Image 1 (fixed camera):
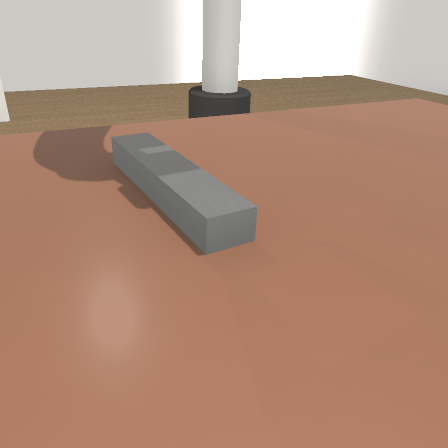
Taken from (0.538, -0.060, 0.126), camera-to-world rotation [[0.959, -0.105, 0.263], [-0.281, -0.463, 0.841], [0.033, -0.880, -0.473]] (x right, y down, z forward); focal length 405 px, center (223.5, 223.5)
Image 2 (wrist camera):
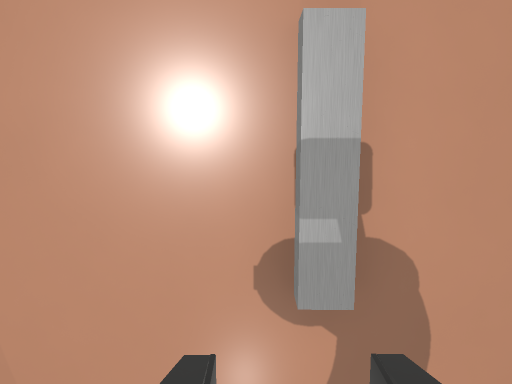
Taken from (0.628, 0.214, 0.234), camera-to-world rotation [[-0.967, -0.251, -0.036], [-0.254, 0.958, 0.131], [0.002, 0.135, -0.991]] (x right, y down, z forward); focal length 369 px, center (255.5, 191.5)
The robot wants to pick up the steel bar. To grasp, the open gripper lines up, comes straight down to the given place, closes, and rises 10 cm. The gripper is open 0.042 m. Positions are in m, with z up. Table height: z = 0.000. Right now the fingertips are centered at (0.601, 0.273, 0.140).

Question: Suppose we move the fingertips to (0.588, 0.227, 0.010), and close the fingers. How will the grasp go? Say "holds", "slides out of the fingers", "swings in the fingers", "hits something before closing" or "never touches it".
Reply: hits something before closing

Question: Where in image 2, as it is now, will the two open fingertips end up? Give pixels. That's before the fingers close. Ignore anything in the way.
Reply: (278, 178) and (347, 178)
